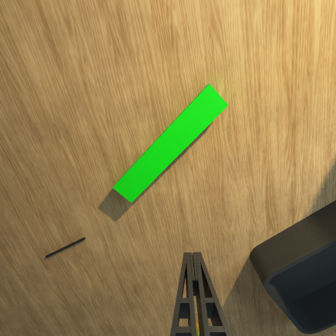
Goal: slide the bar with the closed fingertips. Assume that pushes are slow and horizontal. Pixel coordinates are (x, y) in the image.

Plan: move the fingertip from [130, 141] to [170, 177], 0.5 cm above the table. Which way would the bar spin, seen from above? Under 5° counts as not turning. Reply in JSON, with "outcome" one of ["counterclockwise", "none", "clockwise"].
{"outcome": "counterclockwise"}
